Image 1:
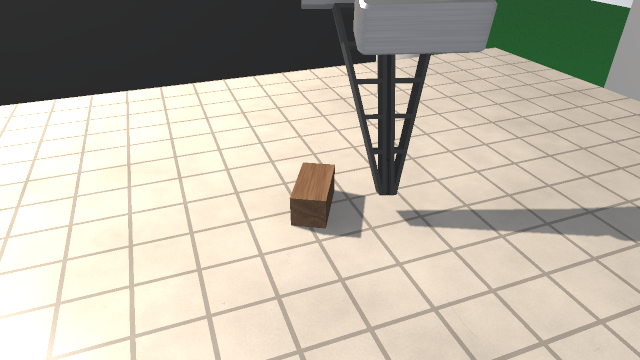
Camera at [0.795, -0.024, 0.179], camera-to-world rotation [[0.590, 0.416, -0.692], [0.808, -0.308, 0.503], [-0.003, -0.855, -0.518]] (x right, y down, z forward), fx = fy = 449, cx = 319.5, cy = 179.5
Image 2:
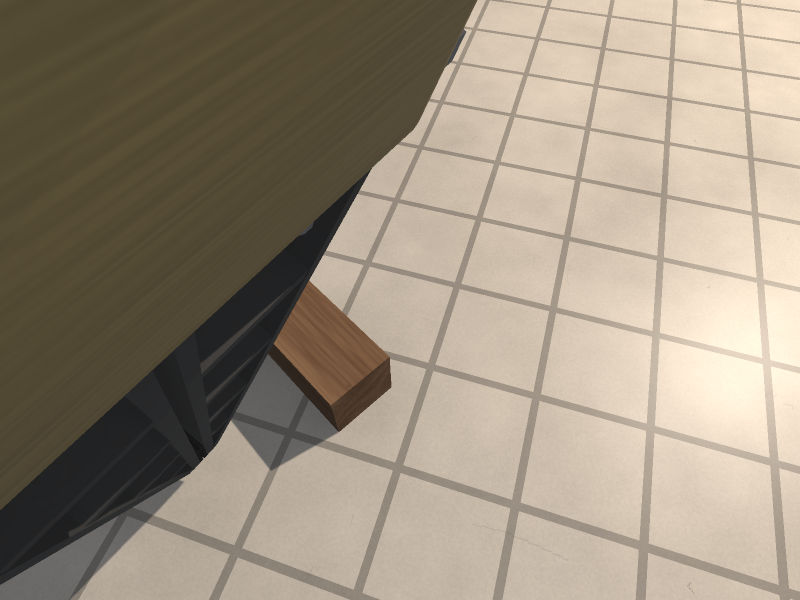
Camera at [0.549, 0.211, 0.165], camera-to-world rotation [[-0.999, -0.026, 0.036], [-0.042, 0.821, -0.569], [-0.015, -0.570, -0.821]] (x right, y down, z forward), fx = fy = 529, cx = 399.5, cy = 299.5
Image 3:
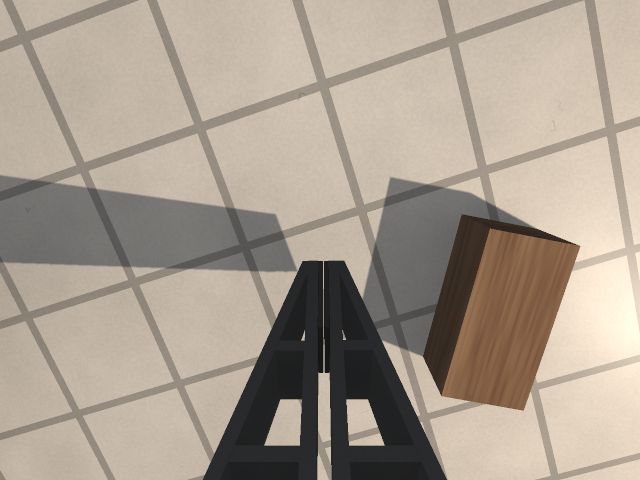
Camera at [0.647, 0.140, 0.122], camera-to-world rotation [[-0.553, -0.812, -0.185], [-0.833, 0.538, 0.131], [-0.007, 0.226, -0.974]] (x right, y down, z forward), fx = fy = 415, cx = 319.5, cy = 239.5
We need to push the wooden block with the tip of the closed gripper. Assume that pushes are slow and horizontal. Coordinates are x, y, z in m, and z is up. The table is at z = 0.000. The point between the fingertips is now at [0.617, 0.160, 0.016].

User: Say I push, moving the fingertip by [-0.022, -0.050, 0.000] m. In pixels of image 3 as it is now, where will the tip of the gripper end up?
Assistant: [527, 248]

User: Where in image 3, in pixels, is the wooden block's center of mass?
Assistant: [491, 308]

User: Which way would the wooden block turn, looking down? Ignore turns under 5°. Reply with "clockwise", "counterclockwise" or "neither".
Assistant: clockwise

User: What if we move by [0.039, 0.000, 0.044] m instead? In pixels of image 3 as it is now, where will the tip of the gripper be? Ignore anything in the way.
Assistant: [180, 175]

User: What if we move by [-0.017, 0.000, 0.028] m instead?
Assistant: [368, 390]

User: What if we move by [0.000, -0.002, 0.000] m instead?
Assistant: [329, 280]
